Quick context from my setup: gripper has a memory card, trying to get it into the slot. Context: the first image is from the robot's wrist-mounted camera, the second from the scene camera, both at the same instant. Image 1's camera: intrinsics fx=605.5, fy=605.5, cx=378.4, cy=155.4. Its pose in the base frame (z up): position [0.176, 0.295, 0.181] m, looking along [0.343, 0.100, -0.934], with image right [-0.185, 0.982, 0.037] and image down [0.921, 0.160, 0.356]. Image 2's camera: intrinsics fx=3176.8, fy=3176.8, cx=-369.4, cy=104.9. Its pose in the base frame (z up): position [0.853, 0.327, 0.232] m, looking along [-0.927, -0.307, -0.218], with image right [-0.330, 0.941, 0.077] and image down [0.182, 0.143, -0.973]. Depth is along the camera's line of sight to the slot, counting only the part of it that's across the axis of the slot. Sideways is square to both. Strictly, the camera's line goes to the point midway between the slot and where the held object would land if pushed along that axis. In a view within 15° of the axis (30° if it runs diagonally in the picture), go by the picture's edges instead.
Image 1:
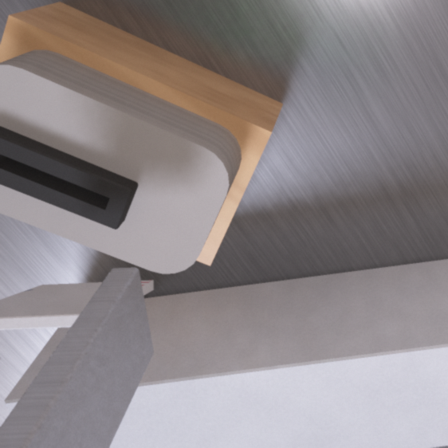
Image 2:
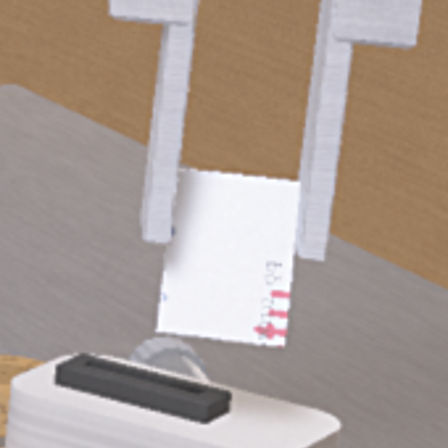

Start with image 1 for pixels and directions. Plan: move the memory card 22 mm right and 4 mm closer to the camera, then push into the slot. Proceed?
Not yet. That move goes the wrong way. Swing the memory card's tail end 15 degrees right and 17 degrees farther from the camera, pivoting on its leading end. Turn it 28 degrees clockwise, as seen from its tail end. Move the memory card 22 mm left and 4 mm closer to the camera. Then slide it straight in.
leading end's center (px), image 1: (98, 287)
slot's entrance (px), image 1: (53, 182)
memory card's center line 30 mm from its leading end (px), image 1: (23, 320)
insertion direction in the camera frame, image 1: [-0.04, -0.36, 0.93]
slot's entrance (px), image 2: (143, 377)
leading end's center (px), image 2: (220, 339)
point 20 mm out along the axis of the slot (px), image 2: (154, 280)
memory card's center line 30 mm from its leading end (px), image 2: (235, 186)
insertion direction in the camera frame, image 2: [-0.08, 0.97, 0.22]
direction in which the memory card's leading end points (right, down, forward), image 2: [-0.13, 0.98, -0.17]
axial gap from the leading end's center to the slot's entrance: 15 mm
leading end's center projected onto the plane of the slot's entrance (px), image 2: (211, 413)
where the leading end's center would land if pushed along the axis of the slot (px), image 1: (122, 252)
